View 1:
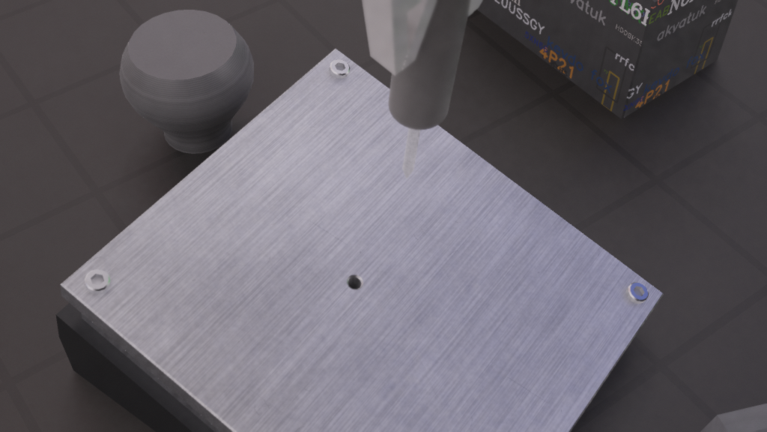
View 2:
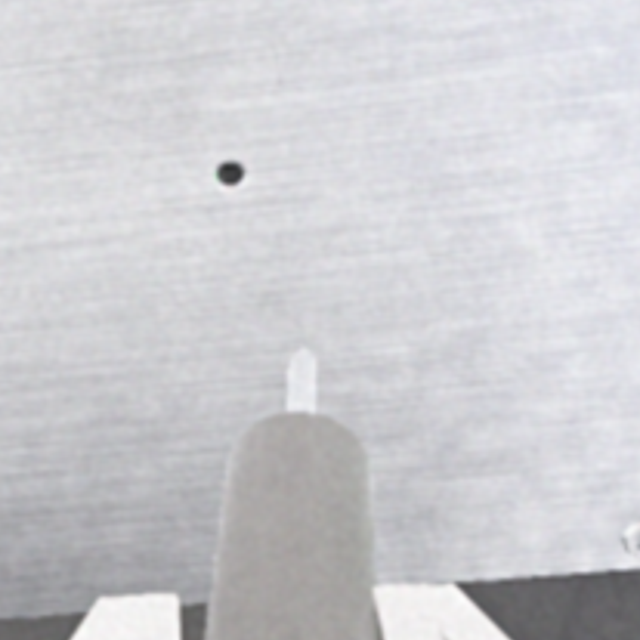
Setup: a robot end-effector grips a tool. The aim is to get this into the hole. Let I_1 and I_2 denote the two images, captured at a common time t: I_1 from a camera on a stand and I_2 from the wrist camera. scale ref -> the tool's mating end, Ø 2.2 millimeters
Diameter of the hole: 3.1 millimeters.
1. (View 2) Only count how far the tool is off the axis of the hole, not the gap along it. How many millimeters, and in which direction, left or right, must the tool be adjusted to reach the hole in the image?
4.4 mm, left
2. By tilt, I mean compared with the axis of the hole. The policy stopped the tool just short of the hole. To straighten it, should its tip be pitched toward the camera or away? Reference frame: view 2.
Its tip should be pitched toward the camera.
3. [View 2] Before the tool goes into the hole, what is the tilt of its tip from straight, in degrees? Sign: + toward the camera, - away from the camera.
-6.6°
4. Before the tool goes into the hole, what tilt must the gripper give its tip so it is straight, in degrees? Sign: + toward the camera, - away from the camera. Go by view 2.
+6.6°
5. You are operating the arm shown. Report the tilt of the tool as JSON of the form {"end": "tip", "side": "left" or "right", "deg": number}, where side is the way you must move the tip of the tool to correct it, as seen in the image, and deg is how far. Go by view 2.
{"end": "tip", "side": "left", "deg": 5.2}
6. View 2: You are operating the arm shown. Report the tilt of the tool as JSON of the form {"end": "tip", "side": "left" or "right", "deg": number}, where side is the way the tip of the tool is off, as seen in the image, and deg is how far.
{"end": "tip", "side": "right", "deg": 5.2}
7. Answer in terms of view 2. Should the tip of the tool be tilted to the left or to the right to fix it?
The tip should be tilted to the left.
